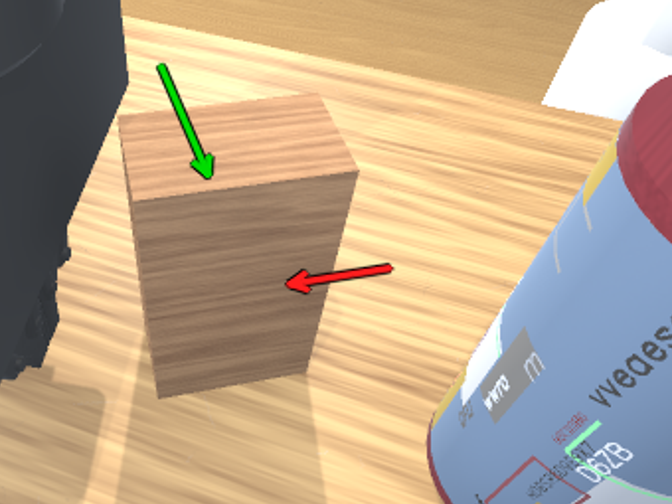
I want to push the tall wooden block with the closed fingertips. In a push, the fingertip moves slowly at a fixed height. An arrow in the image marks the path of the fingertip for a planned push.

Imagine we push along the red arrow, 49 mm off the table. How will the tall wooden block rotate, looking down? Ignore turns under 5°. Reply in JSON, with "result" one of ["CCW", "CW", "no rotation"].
{"result": "CW"}
